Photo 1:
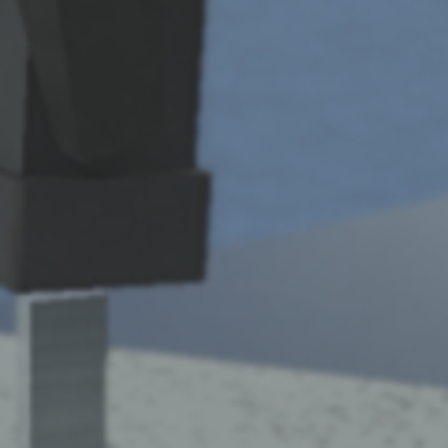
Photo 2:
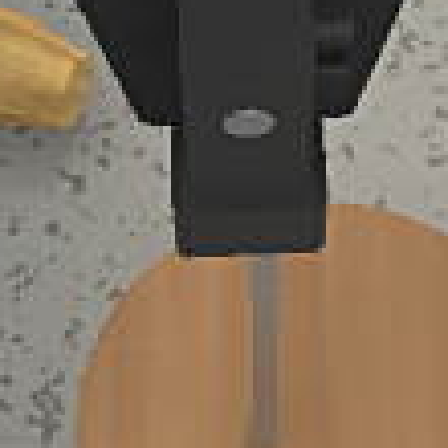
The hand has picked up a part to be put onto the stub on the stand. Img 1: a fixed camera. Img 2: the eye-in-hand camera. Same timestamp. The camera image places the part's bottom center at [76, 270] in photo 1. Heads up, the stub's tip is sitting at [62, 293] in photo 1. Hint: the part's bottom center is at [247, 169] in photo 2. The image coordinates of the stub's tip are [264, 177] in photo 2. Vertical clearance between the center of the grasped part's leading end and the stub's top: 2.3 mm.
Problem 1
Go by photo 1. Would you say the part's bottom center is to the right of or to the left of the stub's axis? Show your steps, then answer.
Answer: Bottom at [76, 270], stub at [62, 293]
Gap along the axis ≈ 2.3 mm
Pushed straight on, it lands at [75, 297]
Its miss has a component of 12.9 px right
Scale that way ≈ 12.42 px/mm
Offset = 12.9 / 12.42 = 1.0 mm
=> Right
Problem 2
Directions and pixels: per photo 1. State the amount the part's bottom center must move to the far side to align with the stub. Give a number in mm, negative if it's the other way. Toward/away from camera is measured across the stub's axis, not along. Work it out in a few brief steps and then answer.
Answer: Photo 1: bottom at [76, 270], stub at [62, 293]
Photo 2: bottom at [247, 169], stub at [264, 177]
Let g be the gap along the axis, d the offset away from photo 1's camera, and s the offset to the right in photo 1
s ≈ 1.0 mm
In photo 1 it looks 1.9 mm out along the axis: 0.97 g + 0.26 d = 1.9
In photo 2 it looks -1.6 mm across the axis (right is positive): 0.92 d - 0.39 s = -1.6
Solving: g = 2.3 mm, d = -1.3 mm
=> 1.3
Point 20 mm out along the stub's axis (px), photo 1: [65, 48]
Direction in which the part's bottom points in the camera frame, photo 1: [-0.06, 0.97, 0.23]
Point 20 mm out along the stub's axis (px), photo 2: [264, 57]
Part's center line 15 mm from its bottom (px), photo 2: [245, 86]
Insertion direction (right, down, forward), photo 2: [-0.03, 0.56, 0.83]
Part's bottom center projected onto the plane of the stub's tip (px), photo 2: [247, 181]
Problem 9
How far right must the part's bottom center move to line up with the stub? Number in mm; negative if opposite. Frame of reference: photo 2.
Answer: 1.6
